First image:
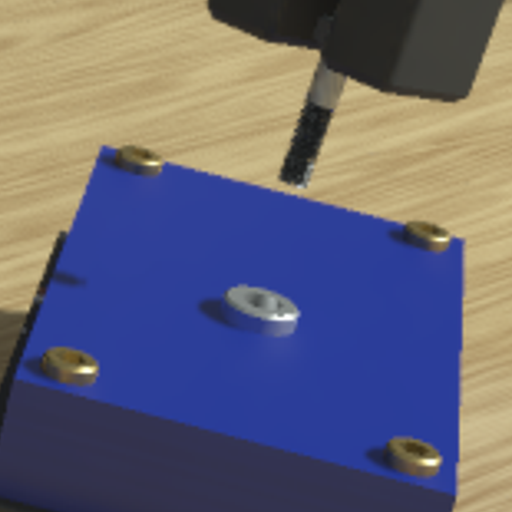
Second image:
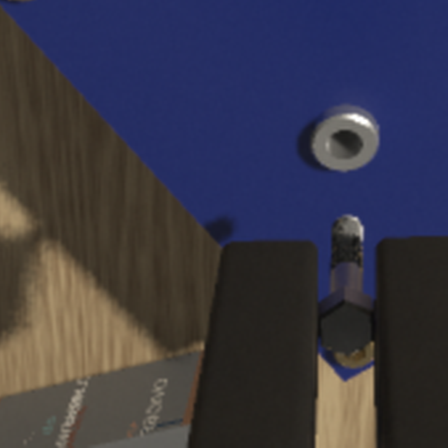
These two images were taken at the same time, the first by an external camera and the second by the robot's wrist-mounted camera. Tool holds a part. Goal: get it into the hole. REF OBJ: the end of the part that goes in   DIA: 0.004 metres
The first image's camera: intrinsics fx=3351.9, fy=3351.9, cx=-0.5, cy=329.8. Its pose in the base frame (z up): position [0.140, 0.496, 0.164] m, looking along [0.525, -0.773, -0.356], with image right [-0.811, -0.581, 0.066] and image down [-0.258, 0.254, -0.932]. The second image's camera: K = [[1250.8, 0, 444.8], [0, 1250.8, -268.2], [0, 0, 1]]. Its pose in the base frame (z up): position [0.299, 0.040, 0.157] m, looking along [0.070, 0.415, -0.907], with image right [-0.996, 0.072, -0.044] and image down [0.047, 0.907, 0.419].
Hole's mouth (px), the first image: (261, 301)
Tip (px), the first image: (291, 183)
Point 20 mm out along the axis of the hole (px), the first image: (303, 148)
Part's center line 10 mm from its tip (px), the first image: (320, 104)
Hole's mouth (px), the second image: (344, 144)
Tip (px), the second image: (346, 229)
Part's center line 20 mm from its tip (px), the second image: (346, 329)
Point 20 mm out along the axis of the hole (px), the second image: (347, 250)
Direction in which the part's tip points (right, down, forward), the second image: [-0.07, -0.17, 0.98]
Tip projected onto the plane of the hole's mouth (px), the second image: (345, 148)
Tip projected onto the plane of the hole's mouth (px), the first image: (259, 302)
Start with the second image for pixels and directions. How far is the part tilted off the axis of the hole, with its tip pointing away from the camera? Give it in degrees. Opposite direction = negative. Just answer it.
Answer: 10
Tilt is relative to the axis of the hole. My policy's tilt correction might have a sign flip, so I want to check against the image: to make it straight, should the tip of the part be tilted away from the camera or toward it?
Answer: The tip should be tilted toward the camera.
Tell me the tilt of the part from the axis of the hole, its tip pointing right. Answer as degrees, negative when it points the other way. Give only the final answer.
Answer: 1
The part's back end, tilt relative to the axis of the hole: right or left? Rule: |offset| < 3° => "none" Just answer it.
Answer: none
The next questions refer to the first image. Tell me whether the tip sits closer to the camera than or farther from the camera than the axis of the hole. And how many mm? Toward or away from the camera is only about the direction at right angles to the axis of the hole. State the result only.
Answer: Closer, 1 mm
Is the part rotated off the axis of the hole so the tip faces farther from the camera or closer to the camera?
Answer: Closer
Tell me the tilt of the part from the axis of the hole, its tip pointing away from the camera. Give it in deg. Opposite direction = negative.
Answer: -9
